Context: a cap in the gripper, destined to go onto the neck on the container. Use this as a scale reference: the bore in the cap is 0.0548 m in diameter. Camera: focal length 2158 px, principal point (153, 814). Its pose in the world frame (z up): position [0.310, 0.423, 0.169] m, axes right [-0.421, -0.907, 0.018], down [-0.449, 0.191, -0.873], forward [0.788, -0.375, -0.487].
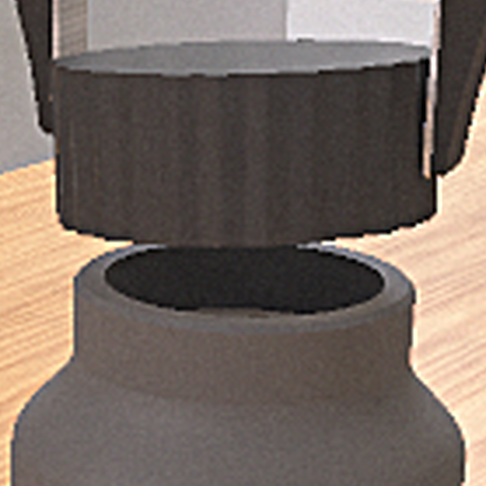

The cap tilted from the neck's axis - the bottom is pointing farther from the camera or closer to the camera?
Closer

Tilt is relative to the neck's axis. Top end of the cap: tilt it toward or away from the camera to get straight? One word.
toward

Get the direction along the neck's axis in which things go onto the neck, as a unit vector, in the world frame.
[0.00, 0.00, -1.00]

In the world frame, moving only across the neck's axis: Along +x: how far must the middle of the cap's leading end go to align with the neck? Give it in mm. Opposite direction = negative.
0

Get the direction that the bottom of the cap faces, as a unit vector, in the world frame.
[-0.10, -0.01, -0.99]

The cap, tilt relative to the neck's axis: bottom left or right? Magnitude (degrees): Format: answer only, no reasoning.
3.0° right

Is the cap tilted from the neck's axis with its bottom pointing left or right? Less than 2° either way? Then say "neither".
Right

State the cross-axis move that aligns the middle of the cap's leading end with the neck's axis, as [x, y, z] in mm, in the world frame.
[-0.2, 0.0, 0.0]

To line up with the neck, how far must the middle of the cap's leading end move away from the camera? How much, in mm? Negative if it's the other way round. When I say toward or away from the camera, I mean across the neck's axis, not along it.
0

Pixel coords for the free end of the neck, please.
(244, 277)

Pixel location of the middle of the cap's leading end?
(246, 215)

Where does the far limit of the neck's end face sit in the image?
(245, 235)

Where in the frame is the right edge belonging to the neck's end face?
(408, 282)

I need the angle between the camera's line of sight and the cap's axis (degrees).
81.4

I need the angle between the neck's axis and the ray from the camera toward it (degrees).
74.9

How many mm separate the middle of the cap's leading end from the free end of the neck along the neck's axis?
10 mm

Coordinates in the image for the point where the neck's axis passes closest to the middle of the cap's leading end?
(246, 215)

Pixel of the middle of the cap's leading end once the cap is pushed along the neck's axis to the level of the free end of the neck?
(243, 276)
